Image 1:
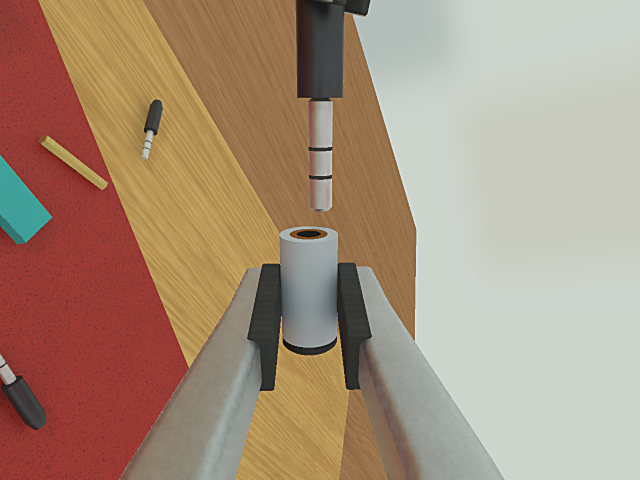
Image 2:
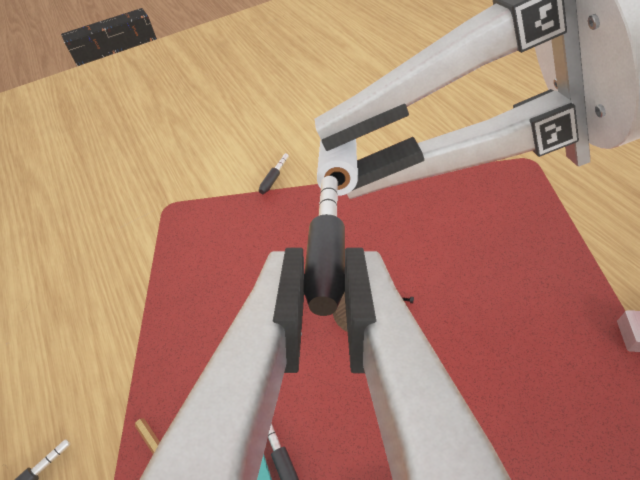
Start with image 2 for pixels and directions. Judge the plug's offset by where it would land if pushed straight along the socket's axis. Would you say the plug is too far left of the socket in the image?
Yes
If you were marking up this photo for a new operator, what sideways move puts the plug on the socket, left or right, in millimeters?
Right, 2.9 mm
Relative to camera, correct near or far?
Far
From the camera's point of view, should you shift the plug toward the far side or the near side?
The far side
